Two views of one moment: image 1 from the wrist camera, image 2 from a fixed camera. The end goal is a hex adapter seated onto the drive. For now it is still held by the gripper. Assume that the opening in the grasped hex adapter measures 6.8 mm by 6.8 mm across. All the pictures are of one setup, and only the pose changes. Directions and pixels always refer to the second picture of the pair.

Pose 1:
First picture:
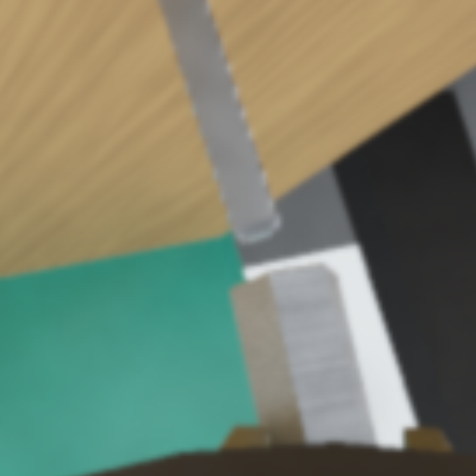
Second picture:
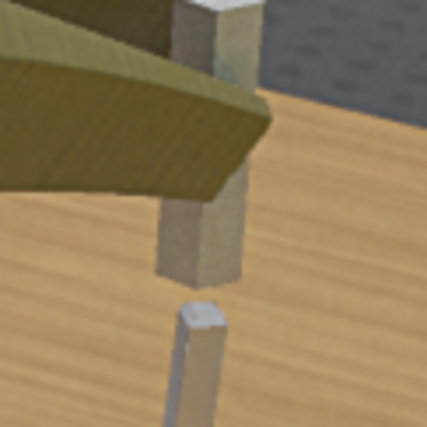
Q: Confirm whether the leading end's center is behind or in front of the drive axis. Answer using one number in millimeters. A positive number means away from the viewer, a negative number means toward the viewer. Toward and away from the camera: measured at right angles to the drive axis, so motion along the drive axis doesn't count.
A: +1

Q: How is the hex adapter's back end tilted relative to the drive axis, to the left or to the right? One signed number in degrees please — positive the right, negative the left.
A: -3

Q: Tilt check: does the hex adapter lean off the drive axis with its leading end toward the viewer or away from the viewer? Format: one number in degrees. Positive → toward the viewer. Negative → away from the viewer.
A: -7

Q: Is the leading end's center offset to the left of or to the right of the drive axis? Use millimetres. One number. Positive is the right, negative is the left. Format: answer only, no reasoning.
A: -2
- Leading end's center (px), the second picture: (198, 265)

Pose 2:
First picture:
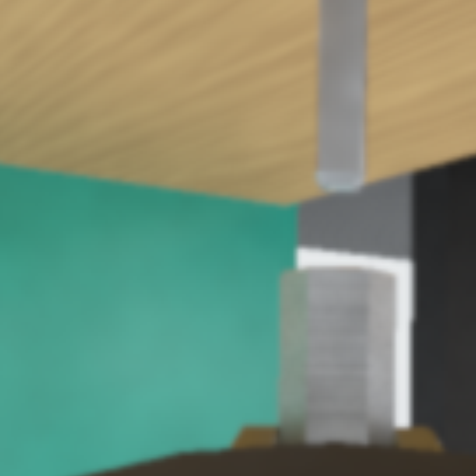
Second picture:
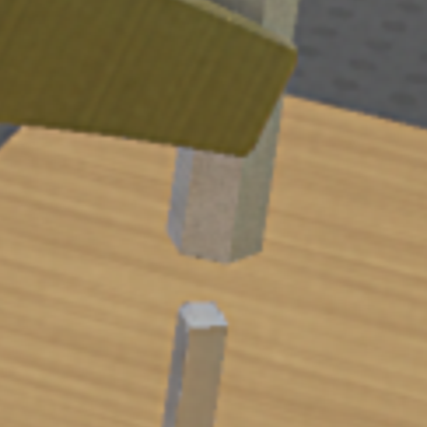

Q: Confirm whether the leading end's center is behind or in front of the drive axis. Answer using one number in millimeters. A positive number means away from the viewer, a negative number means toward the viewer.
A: 0

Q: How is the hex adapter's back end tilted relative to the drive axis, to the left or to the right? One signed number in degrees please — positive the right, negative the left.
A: 0

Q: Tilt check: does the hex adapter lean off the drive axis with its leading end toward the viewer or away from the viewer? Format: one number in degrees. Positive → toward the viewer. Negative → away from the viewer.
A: 0

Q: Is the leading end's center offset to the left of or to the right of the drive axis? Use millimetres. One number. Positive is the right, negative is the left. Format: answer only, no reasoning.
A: 0
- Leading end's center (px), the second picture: (213, 243)

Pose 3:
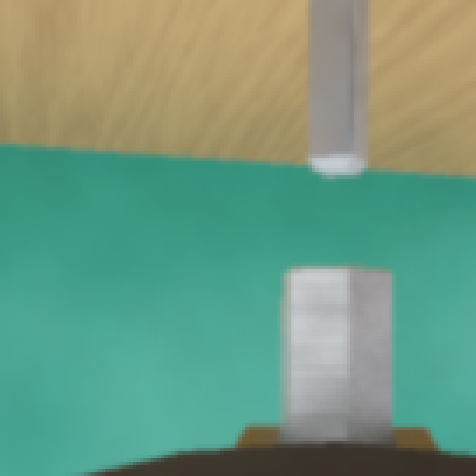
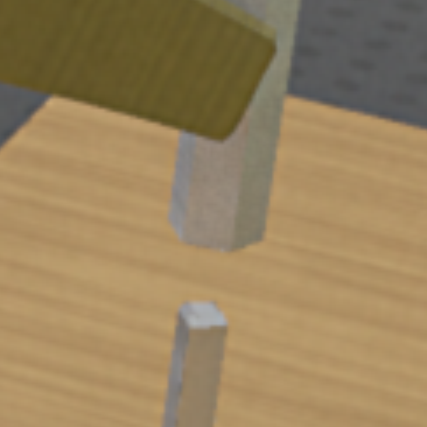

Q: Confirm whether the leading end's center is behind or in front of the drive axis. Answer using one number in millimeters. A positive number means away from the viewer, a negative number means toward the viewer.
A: 0

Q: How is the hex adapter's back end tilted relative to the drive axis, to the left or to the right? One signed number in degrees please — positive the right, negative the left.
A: 0

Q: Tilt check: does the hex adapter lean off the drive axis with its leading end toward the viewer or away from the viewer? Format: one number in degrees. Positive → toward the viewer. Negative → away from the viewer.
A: 0

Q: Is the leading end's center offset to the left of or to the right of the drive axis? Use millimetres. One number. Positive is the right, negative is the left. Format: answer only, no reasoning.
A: 0
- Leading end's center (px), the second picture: (215, 231)
